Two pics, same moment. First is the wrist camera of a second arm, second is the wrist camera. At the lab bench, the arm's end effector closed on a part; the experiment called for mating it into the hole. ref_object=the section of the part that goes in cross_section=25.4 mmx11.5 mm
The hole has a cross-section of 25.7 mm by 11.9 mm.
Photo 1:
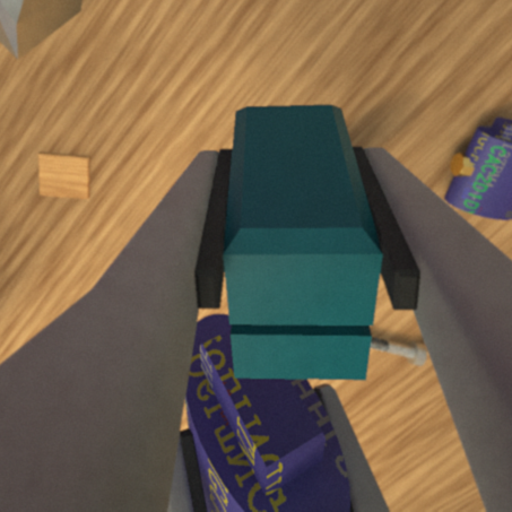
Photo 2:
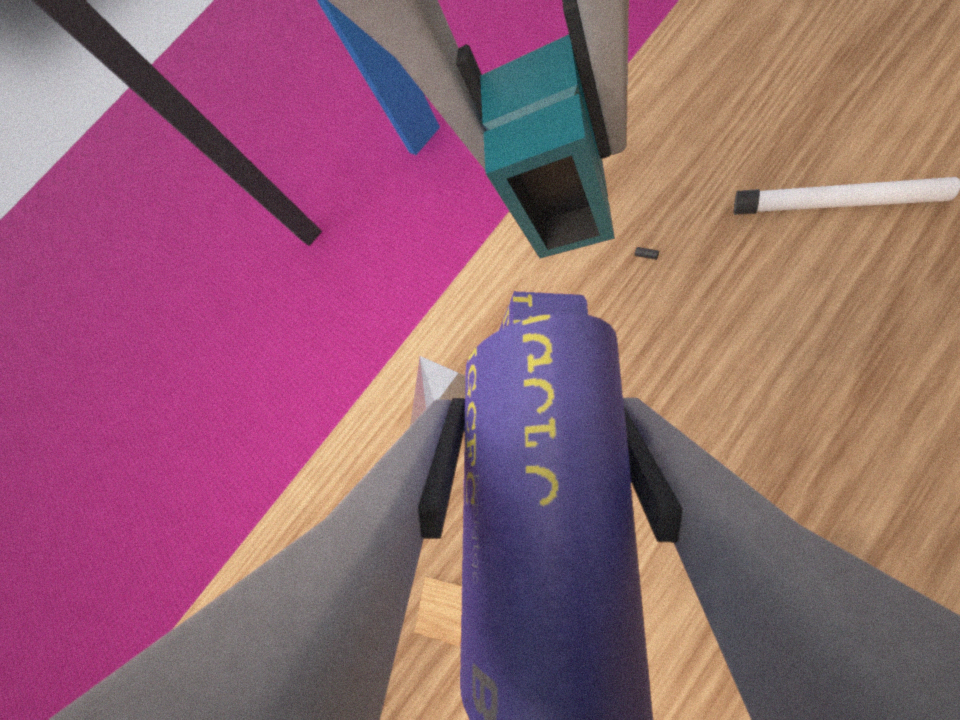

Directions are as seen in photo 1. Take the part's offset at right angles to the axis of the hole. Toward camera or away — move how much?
2.5 mm away from the camera.
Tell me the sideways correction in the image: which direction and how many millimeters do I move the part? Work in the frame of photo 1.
Right, 6.4 mm
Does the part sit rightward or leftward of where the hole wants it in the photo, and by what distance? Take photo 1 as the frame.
Leftward, 6.4 mm
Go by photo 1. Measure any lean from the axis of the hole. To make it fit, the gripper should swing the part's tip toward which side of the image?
Left
